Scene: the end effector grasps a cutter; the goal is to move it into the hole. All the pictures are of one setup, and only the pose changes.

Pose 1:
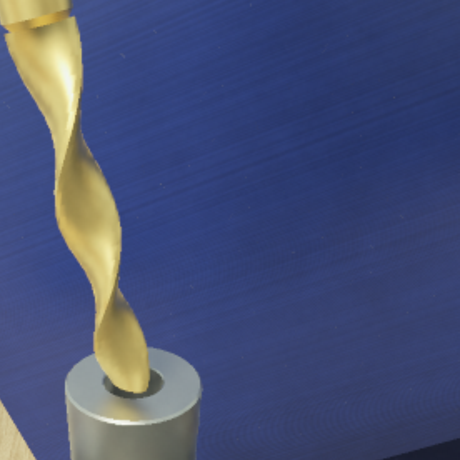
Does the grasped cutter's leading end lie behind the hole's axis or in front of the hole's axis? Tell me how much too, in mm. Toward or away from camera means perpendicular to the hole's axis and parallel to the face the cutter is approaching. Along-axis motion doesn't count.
4 mm in front
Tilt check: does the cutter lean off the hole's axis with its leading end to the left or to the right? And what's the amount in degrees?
11.7° right
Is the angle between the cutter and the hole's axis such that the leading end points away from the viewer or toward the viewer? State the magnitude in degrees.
0.8° toward
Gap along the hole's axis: 2 mm

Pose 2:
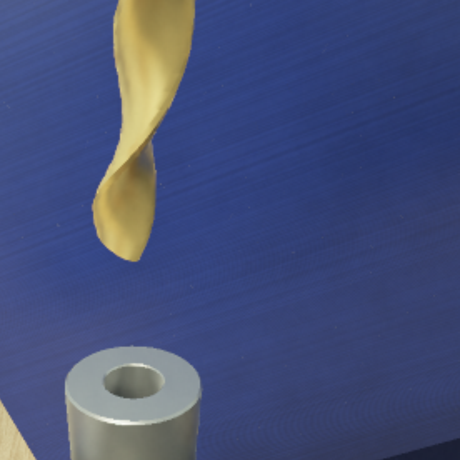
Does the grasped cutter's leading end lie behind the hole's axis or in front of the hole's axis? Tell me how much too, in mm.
3 mm in front
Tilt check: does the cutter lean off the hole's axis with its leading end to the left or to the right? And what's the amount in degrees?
8.9° left
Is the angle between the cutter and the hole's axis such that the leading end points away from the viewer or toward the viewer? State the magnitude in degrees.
15.2° away
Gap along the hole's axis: 24 mm

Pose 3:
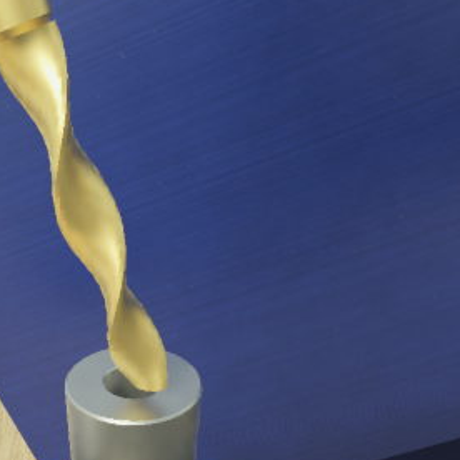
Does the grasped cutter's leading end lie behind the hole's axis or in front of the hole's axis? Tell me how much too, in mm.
5 mm in front
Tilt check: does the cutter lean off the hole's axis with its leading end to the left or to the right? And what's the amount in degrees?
18.2° right
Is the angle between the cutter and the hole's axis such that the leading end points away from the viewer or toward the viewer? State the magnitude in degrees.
1.7° toward
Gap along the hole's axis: 3 mm

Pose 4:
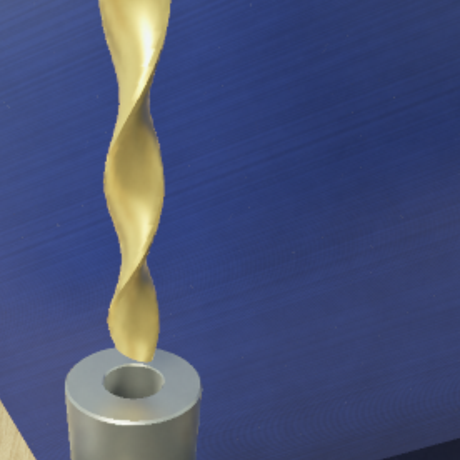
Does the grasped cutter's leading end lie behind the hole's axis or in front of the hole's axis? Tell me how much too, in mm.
0 mm
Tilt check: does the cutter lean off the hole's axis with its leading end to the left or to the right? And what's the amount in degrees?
0.0°
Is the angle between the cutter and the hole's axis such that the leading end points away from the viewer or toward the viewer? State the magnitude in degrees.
0.0°
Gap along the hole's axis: 5 mm

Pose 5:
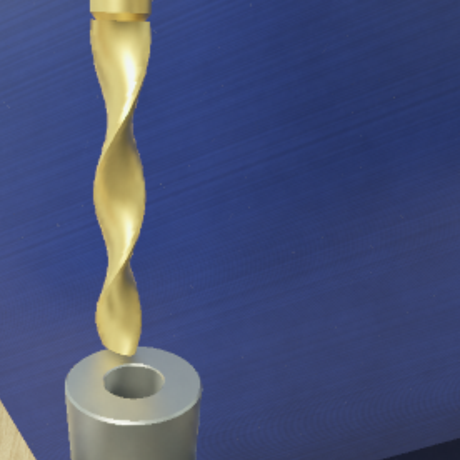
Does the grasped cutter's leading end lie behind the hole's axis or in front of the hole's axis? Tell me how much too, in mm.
10 mm behind
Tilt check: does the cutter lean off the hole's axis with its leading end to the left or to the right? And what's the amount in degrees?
1.2° left
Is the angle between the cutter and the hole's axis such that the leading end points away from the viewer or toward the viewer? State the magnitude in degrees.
4.0° toward
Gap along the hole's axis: 1 mm

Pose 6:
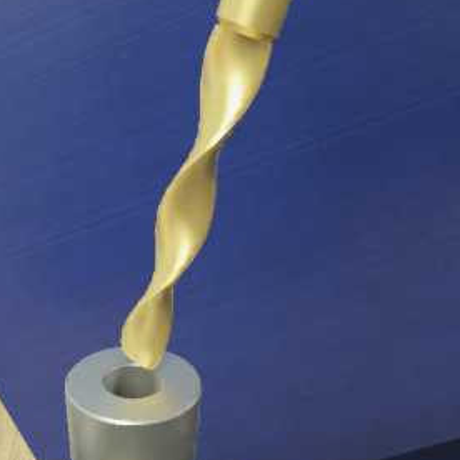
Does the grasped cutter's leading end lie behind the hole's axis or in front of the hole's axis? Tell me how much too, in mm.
5 mm behind
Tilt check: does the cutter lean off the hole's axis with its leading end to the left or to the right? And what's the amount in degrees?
15.6° left
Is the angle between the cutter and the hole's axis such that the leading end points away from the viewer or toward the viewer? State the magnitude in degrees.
1.0° toward
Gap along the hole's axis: 1 mm

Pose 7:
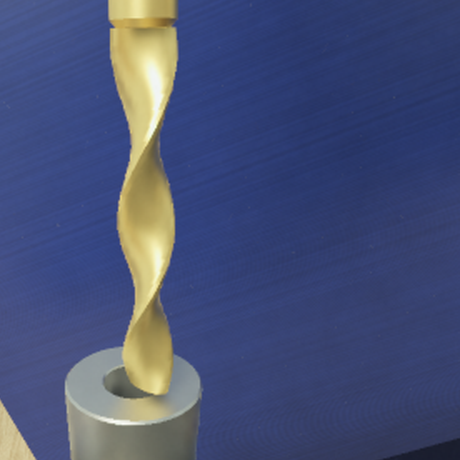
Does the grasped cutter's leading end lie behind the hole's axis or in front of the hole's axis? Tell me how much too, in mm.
3 mm in front
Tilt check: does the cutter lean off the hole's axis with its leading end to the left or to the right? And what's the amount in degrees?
1.7° right
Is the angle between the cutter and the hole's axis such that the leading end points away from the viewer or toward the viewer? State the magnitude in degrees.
6.3° toward
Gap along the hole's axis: 1 mm

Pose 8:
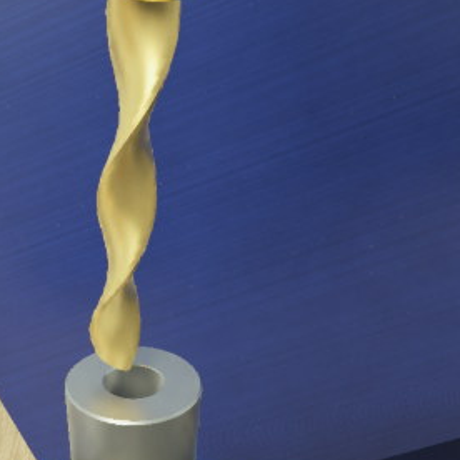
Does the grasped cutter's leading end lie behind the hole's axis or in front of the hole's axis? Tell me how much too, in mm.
1 mm behind
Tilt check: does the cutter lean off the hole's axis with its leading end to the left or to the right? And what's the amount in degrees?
5.4° left
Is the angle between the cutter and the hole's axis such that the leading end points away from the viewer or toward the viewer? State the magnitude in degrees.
4.7° away
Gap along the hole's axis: 4 mm
